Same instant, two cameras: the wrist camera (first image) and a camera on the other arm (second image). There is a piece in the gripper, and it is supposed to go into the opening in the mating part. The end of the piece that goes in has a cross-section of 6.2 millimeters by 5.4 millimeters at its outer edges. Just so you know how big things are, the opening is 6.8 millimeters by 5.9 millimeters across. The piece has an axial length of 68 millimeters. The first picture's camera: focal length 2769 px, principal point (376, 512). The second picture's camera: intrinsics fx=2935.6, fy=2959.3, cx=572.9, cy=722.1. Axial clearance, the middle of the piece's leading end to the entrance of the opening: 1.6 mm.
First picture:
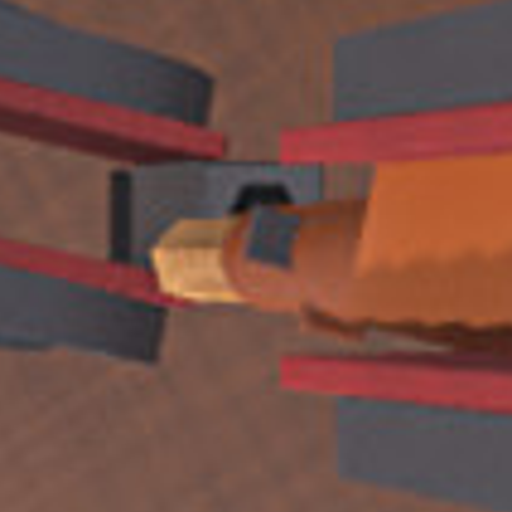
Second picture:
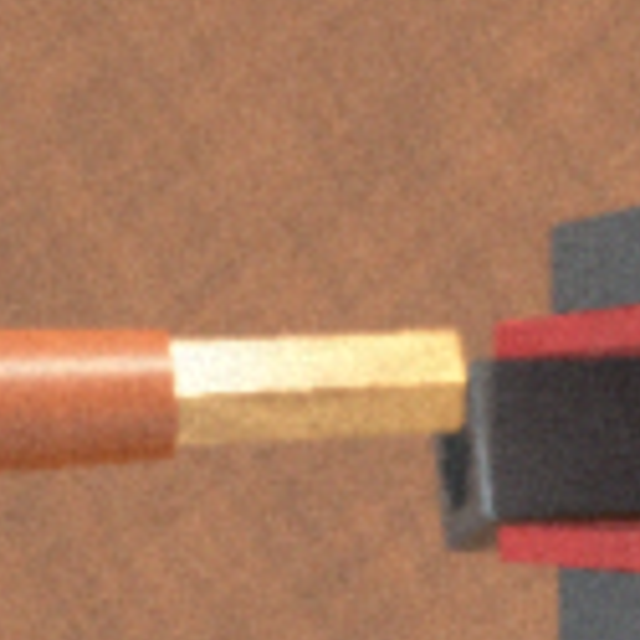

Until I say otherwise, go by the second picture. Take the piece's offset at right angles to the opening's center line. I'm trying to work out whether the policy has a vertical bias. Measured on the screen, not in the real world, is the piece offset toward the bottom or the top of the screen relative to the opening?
Top
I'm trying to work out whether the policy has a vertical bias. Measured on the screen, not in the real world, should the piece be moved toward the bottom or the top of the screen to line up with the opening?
Bottom
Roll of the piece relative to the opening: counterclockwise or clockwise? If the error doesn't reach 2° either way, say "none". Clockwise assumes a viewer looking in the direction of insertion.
clockwise
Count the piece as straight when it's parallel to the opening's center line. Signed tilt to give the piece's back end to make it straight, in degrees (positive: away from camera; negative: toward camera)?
-2°
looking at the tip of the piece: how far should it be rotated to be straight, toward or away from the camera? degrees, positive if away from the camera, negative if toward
+2°
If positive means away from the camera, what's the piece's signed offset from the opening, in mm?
-6 mm
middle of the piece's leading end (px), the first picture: (188, 260)
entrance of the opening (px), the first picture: (264, 221)
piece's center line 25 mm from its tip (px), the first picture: (323, 259)
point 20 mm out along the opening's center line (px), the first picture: (366, 217)
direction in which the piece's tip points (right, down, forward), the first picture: [-0.43, -0.08, 0.90]
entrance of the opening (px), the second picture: (455, 458)
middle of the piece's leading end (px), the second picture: (453, 381)
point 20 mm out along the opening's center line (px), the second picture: (112, 474)
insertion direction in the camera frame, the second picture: [0.95, -0.07, 0.30]
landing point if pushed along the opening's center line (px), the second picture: (480, 380)
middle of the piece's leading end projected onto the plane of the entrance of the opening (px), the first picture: (181, 260)
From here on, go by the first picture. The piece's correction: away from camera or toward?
Away from the camera.
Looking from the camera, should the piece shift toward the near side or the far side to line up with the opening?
Far side
